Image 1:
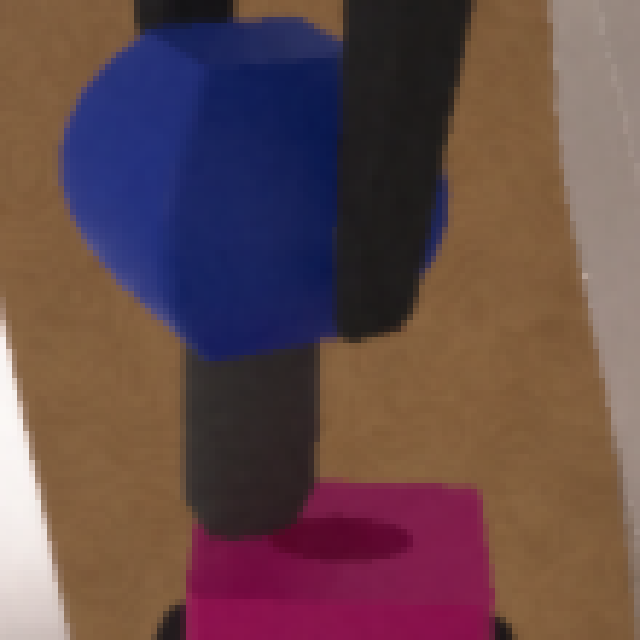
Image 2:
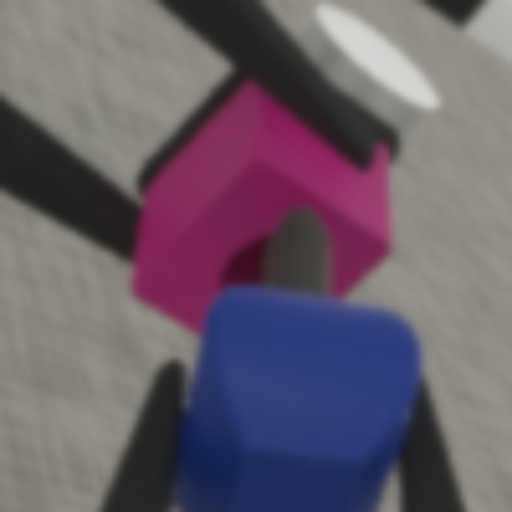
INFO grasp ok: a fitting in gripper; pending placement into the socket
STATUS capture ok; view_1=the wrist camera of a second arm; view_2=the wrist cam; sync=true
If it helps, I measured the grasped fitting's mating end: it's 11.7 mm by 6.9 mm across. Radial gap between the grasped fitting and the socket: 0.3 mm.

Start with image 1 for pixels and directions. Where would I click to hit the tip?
[251, 522]
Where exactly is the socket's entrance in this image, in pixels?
[340, 538]
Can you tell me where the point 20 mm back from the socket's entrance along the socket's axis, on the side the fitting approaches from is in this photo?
[349, 321]
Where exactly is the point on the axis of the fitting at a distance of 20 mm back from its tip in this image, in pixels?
[252, 300]
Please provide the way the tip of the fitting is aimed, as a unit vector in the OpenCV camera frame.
[-0.07, 0.88, 0.47]
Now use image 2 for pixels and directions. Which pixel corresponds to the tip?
[297, 236]
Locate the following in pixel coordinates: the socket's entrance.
[260, 271]
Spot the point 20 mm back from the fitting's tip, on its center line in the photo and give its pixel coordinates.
[295, 356]
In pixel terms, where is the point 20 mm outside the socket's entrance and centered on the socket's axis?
[251, 389]
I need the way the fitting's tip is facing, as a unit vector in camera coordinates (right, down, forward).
[-0.06, -0.60, 0.80]
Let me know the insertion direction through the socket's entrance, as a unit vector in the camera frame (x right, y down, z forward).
[-0.04, -0.60, 0.80]
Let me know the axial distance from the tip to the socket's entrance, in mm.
1.6
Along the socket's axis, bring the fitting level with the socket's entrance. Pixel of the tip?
[297, 228]
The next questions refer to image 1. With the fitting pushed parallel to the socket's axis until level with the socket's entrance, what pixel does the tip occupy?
[251, 539]
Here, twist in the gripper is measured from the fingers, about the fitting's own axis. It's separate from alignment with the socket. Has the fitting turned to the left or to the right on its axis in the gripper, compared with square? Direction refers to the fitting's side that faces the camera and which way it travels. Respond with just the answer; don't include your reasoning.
Left
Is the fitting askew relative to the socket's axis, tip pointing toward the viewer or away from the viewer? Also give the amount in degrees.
0.8 degrees toward
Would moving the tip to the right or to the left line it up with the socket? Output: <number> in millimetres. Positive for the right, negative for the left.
7.5
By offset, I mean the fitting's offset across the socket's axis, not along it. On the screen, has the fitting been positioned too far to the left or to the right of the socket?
It has been positioned too far to the left.
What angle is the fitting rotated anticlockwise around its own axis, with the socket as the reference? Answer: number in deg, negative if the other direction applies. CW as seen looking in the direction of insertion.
28.0
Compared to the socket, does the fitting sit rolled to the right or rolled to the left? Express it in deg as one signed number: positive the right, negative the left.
28.0
